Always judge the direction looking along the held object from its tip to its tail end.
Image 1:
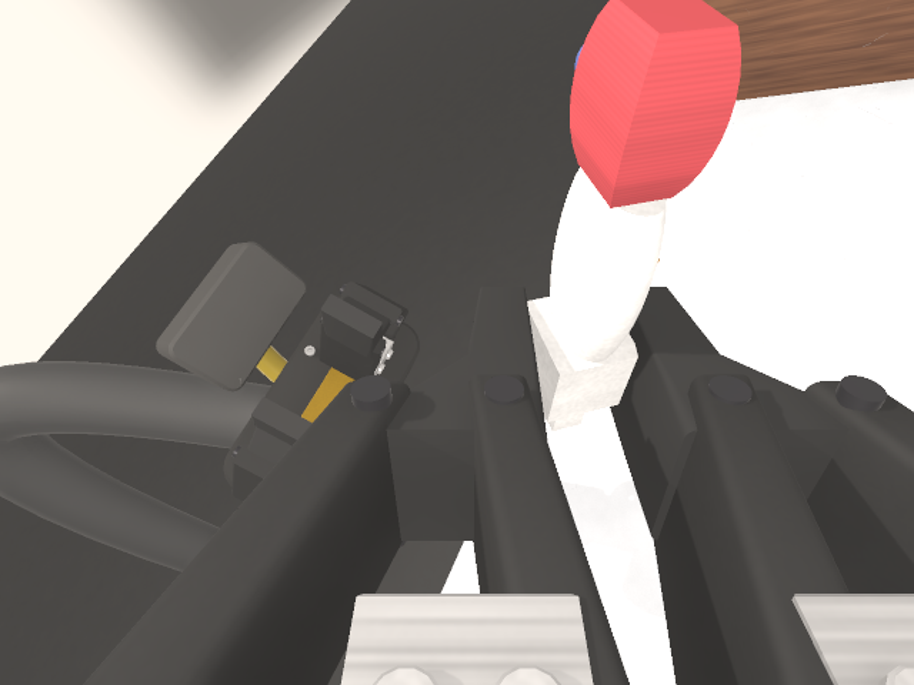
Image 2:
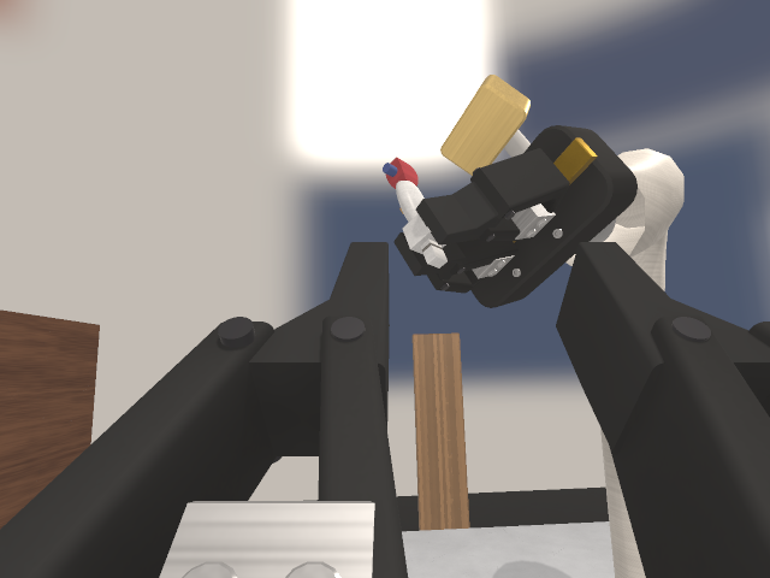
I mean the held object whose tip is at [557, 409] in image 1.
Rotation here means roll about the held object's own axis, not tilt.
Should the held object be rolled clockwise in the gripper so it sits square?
no
